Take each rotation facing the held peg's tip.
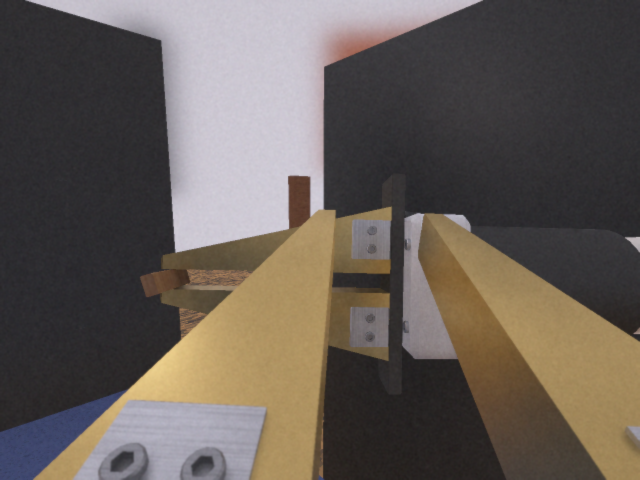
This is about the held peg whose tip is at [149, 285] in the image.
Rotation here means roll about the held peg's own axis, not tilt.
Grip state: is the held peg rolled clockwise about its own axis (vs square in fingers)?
no
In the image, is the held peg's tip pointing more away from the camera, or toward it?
toward
